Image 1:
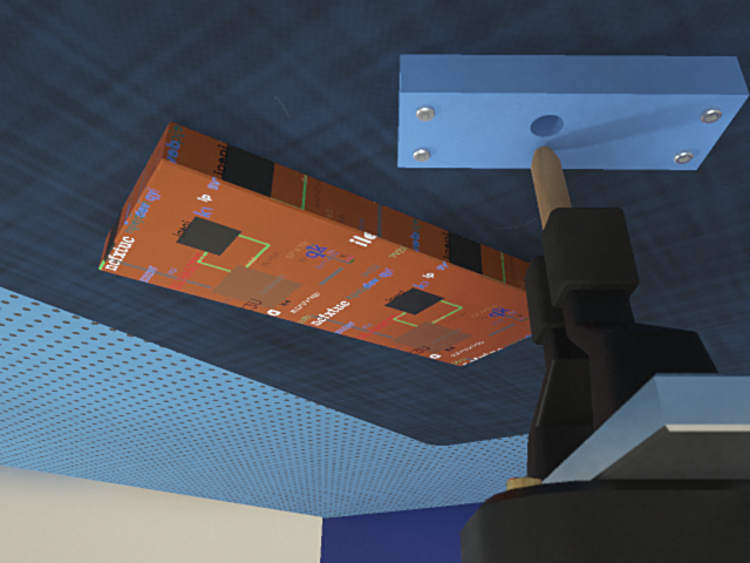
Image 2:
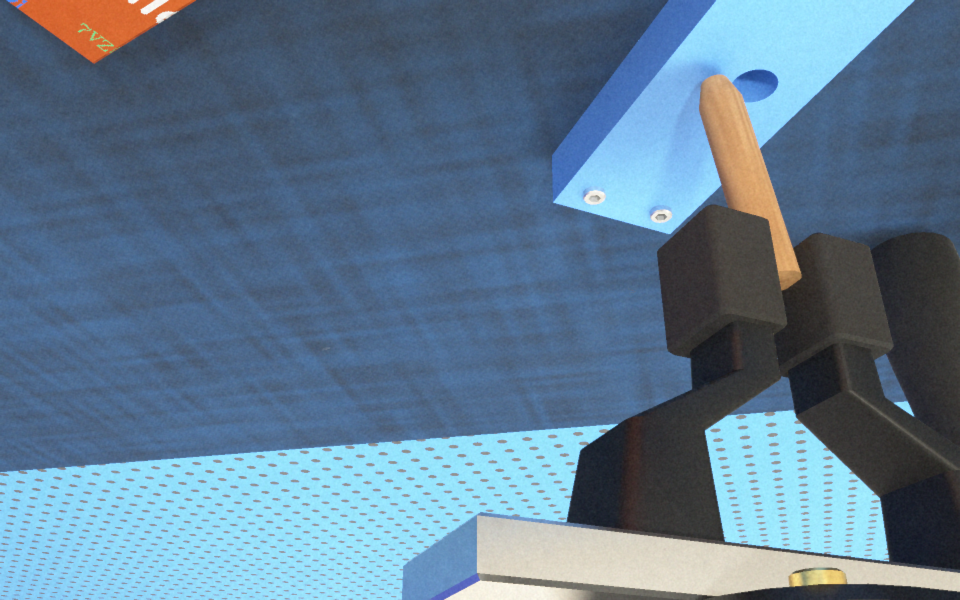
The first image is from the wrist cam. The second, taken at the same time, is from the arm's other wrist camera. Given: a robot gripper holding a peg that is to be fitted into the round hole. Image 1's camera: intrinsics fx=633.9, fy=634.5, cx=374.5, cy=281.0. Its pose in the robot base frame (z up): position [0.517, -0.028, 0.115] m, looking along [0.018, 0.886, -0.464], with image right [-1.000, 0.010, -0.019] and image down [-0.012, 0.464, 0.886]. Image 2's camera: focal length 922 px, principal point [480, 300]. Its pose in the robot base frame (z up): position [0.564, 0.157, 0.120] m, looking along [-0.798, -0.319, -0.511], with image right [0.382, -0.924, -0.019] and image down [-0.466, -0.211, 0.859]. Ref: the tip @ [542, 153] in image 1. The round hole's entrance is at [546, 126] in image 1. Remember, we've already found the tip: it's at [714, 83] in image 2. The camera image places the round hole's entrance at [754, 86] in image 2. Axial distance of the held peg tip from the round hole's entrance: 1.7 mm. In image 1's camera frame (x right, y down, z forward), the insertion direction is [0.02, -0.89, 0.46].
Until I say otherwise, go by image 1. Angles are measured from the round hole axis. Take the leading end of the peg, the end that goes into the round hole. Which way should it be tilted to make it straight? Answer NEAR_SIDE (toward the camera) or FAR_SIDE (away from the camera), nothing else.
NEAR_SIDE
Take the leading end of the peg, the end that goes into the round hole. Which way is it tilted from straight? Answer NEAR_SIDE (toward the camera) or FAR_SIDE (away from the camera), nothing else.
FAR_SIDE
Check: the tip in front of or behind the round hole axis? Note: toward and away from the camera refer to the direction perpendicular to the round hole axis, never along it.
Behind
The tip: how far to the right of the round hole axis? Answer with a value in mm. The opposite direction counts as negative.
-1.6
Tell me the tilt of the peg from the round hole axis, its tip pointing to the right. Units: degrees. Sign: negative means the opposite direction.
-3
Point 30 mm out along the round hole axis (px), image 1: [563, 243]
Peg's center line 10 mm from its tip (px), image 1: [549, 183]
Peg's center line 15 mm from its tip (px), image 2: [740, 165]
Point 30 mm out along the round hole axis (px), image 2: [783, 248]
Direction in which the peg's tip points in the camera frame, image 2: [-0.14, -0.89, 0.44]
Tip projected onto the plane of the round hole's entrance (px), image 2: [713, 75]
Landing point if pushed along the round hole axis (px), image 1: [542, 147]
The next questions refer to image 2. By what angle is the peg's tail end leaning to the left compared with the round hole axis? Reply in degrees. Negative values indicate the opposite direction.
-7
